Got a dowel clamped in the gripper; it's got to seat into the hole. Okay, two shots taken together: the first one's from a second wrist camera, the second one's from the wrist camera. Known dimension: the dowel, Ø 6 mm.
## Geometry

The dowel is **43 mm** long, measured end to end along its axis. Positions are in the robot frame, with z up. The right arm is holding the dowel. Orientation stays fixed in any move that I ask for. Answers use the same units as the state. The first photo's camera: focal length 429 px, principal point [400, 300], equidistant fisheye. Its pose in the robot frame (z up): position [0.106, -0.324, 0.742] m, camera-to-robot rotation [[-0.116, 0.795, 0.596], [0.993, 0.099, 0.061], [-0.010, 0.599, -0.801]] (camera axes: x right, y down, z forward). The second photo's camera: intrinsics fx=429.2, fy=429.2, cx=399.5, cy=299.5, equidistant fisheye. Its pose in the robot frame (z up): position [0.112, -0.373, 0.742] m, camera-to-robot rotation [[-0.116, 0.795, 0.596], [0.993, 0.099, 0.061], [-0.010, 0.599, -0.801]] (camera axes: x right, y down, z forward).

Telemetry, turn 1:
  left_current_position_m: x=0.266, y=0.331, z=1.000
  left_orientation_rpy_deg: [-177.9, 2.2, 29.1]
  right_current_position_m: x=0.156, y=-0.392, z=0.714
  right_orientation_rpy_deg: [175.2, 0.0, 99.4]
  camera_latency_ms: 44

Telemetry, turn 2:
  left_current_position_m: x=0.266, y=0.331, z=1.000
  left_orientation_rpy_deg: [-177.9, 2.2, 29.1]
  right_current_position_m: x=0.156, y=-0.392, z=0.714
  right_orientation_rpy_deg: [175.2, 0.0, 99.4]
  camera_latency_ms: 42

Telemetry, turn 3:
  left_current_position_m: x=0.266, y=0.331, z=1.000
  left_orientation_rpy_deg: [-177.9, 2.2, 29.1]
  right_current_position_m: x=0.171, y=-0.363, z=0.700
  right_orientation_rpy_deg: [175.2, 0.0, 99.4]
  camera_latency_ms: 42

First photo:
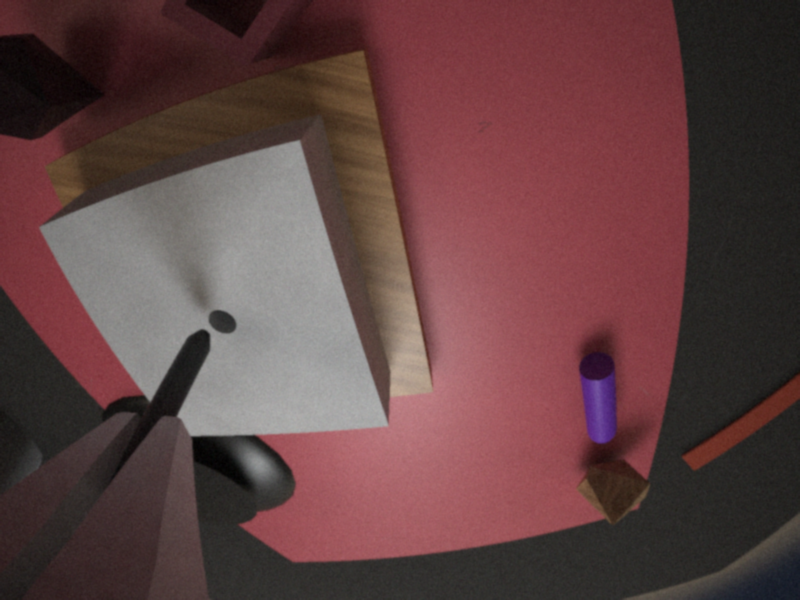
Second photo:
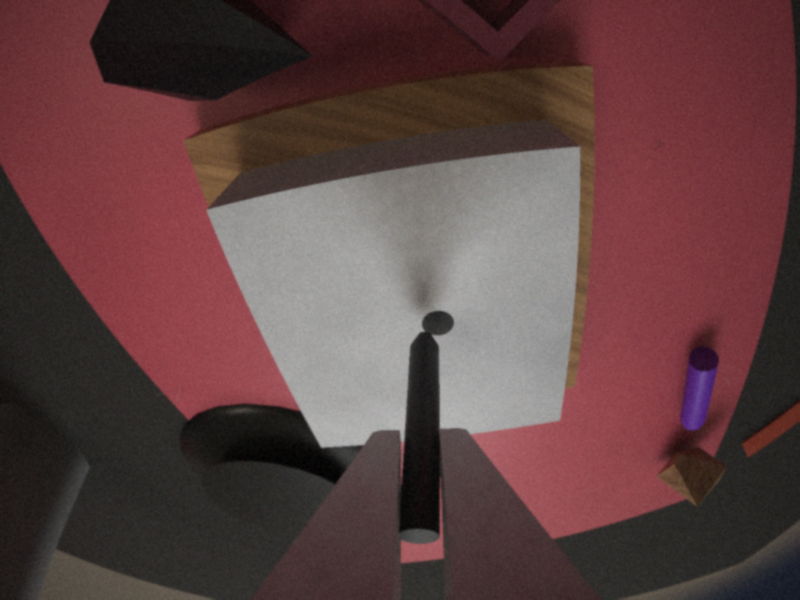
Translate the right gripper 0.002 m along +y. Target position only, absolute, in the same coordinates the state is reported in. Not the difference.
x=0.171, y=-0.361, z=0.700

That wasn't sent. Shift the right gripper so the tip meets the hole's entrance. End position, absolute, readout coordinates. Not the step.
x=0.171, y=-0.360, z=0.696

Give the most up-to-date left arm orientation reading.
[-177.9, 2.2, 29.1]
